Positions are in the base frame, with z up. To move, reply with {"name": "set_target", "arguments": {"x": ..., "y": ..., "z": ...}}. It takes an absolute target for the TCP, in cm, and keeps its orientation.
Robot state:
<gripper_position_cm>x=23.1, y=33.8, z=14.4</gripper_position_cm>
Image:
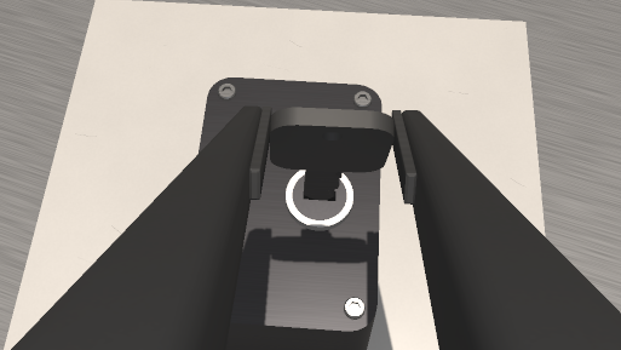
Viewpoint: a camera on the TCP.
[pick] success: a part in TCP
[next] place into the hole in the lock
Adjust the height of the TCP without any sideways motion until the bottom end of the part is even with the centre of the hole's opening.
{"name": "set_target", "arguments": {"x": 23.1, "y": 33.8, "z": 12.5}}
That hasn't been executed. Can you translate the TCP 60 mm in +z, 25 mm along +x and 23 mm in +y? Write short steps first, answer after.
Now at x=23.1, y=33.8, z=14.4
Move by x=2.5, y=2.3, z=6.0
x: 23.1 + 2.5 = 25.6
y: 33.8 + 2.3 = 36.1
z: 14.4 + 6.0 = 20.4
Answer: {"name": "set_target", "arguments": {"x": 25.6, "y": 36.1, "z": 20.4}}
